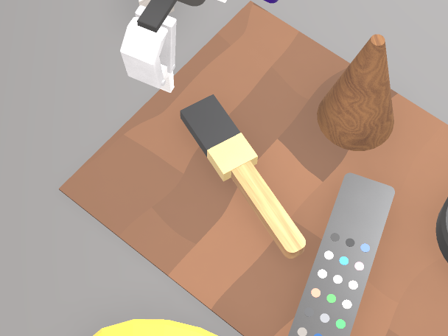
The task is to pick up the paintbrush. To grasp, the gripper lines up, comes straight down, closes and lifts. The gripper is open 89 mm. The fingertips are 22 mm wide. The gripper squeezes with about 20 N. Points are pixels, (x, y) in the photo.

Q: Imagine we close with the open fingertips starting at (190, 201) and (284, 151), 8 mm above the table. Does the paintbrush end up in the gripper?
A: Yes
